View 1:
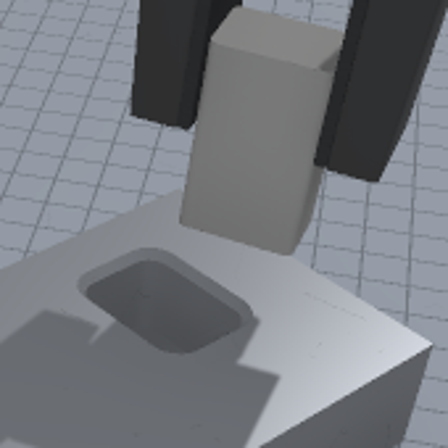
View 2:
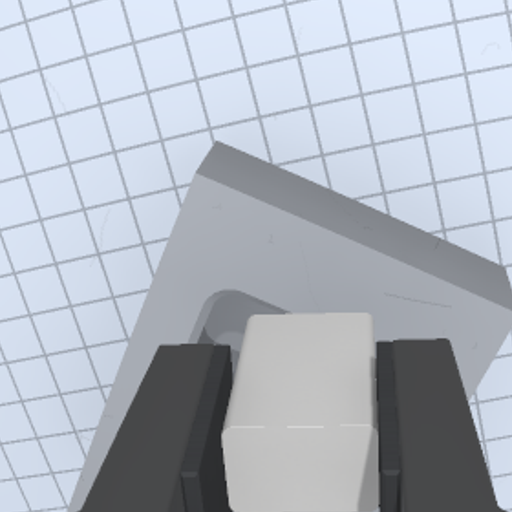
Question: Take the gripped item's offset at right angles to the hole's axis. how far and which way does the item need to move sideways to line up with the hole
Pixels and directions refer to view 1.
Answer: 13.1 mm left
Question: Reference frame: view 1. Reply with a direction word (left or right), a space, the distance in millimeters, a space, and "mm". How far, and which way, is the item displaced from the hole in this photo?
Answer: right 13.1 mm
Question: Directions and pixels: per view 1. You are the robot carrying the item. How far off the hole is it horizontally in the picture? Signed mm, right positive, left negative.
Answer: +13.1 mm
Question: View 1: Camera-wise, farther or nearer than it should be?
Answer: Farther
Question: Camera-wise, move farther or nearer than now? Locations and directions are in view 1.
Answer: Nearer
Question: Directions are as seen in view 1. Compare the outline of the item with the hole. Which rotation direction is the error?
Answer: Counterclockwise
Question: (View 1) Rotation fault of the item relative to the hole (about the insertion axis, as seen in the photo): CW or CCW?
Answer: CCW
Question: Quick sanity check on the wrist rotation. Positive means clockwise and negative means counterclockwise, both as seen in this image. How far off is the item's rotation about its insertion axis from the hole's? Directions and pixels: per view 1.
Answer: -26°
